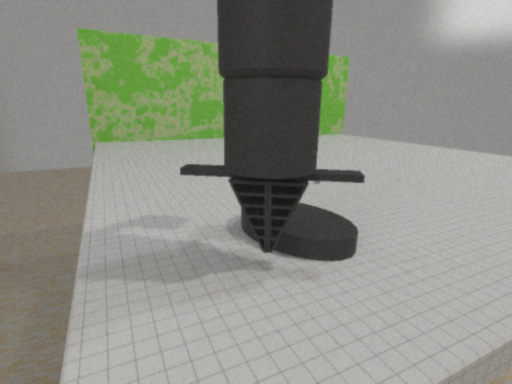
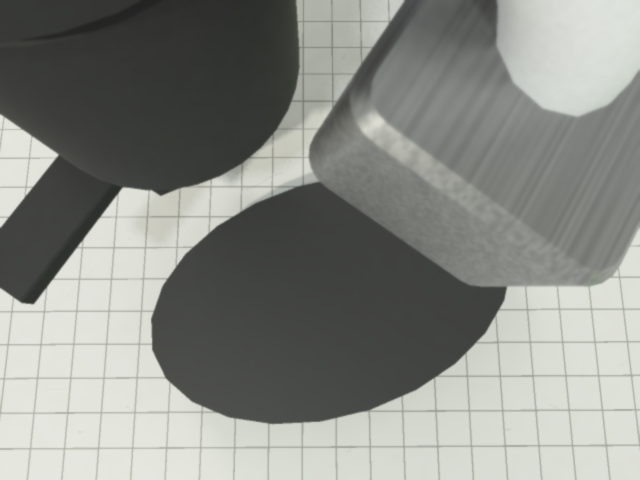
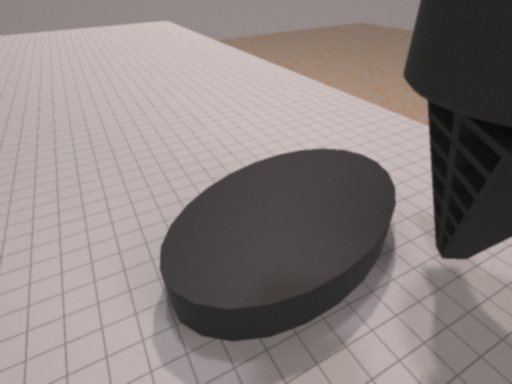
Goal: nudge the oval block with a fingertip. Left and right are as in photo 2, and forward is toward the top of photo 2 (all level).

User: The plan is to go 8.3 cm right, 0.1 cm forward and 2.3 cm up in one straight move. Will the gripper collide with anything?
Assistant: No
